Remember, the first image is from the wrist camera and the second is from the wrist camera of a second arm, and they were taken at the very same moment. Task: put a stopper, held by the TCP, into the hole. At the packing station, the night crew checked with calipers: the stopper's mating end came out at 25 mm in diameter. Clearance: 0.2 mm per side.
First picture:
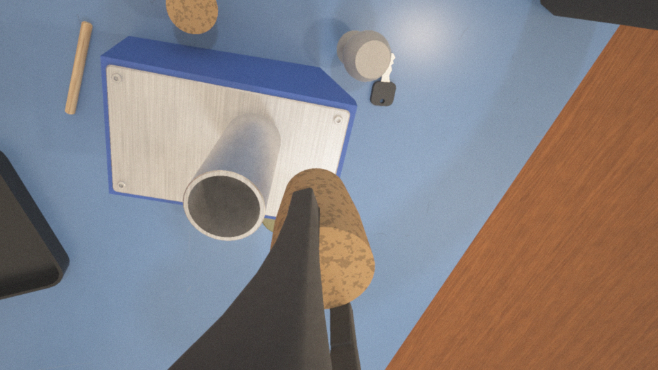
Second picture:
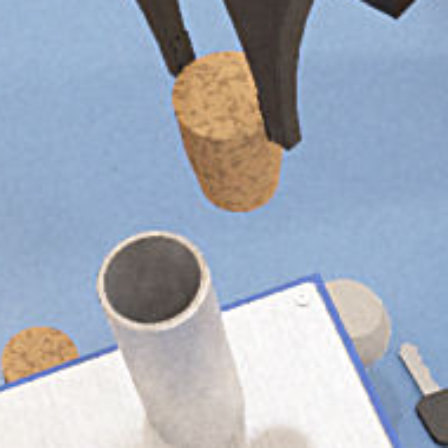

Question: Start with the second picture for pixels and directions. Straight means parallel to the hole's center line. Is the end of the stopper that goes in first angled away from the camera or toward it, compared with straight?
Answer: away
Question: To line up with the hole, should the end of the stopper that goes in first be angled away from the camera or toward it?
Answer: toward
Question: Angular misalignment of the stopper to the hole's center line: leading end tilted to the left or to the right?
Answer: left
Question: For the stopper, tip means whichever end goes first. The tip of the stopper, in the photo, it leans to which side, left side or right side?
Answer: left
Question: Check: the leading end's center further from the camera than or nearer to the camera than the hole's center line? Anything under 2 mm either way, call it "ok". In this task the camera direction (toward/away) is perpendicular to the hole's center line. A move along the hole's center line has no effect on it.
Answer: further
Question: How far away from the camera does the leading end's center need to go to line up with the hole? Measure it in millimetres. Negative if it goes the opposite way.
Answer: -17.4
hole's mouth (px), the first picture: (224, 207)
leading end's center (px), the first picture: (315, 195)
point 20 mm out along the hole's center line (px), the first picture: (210, 240)
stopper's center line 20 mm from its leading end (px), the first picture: (318, 231)
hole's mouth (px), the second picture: (151, 278)
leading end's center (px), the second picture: (239, 178)
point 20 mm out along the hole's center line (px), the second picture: (137, 236)
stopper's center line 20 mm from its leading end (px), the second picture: (232, 133)
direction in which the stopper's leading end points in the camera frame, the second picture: [0.20, 0.68, 0.70]
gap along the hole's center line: 7.2 mm
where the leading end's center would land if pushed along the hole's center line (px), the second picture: (242, 194)
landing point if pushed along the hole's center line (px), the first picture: (315, 185)
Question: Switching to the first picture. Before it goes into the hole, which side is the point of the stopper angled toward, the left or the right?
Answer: It's angled toward the left.
